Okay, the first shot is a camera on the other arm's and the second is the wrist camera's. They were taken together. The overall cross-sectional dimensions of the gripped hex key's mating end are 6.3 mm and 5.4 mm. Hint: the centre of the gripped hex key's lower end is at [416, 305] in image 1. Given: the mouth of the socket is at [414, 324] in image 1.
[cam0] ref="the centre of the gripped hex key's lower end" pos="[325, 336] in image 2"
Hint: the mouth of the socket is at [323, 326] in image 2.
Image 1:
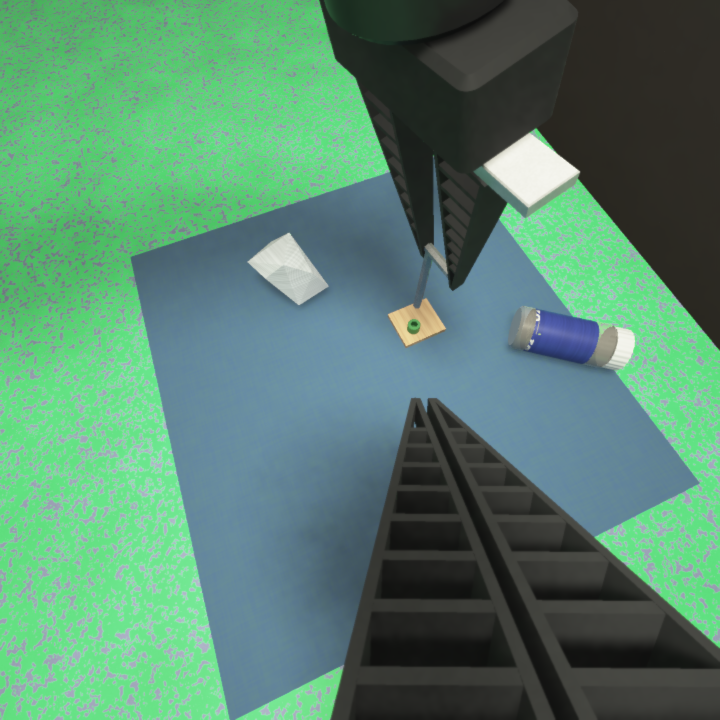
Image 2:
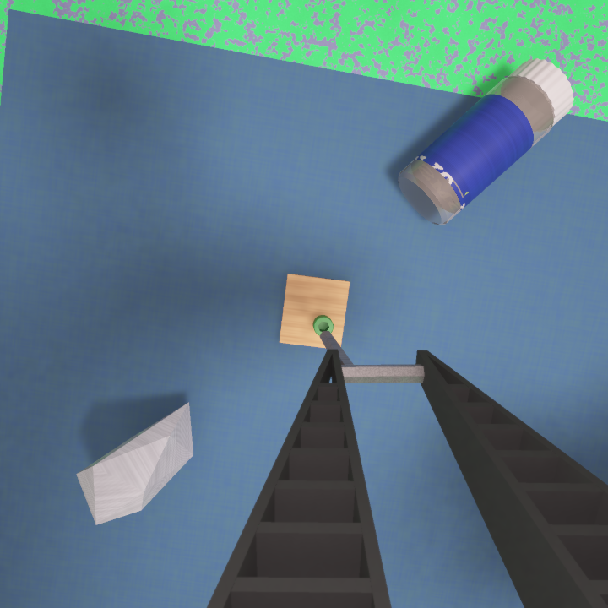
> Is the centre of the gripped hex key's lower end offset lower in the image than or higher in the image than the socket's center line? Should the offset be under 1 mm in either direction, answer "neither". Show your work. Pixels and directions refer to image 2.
Tip at [325, 336], socket at [323, 326]
Gap along the axis ≈ 28.5 mm
Pushed straight in, it lands at [321, 327]
Its miss has a component of 0.3 px toward the bottom of the picture
Scale that way ≈ 1.8 px/mm
Offset = 0.3 / 1.8 = 0.2 mm
Answer: neither
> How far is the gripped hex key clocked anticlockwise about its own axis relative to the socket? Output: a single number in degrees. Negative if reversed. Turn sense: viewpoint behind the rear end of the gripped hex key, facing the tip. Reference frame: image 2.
7
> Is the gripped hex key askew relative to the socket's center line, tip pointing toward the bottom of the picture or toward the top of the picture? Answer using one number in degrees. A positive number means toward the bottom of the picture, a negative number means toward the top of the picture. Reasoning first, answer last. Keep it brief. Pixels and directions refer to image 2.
Tip at [325, 336]
50 mm back along its center line: [341, 360]
If it were straight, that would be at [336, 360]
The difference has a component of 0.4 px toward the bottom of the picture
At about 2.63 px/mm, that's 0.4 / 2.63 = 0.2 mm
Its rear end leans asin(0.2 / 50) = 0° that way
Answer: 0
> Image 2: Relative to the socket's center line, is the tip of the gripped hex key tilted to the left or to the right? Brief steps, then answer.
Tip at [325, 336]
50 mm back along its center line: [341, 360]
If it were straight, that would be at [336, 360]
The difference has a component of 5.0 px to the right
At about 2.68 px/mm, that's 5.0 / 2.68 = 1.9 mm
Its rear end leans asin(1.9 / 50) = 2° that way, so its tip points to the left
Answer: Left
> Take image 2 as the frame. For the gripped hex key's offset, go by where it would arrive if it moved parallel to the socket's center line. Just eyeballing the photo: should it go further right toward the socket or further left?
It should go further right.
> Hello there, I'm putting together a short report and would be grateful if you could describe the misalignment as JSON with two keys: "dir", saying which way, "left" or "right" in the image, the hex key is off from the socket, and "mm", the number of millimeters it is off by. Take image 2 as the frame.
{"dir": "left", "mm": 1.1}
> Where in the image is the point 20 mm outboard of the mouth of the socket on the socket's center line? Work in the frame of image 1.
[416, 312]
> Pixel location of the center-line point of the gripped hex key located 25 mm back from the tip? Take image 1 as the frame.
[421, 288]
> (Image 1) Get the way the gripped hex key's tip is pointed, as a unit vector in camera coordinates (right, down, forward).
[0.01, 0.38, 0.93]
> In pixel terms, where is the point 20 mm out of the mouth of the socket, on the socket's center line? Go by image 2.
[326, 333]
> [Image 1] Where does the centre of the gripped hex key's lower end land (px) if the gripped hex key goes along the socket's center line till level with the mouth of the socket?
[413, 323]
